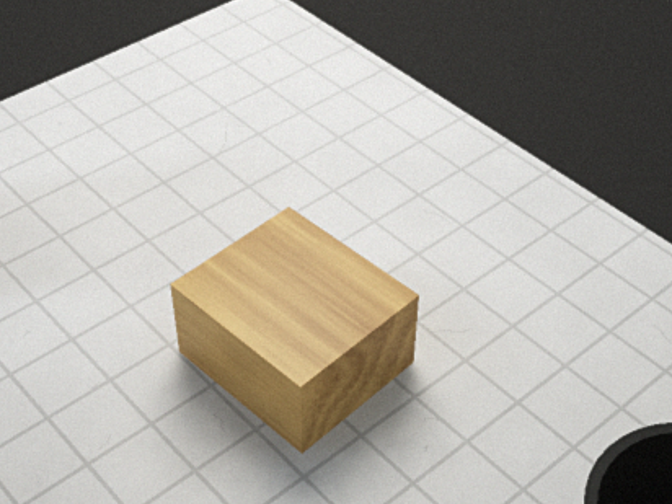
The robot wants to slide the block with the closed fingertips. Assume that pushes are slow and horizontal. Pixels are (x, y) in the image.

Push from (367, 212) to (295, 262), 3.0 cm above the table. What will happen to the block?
It slides, and turns counterclockwise by about 10° (seen from above).
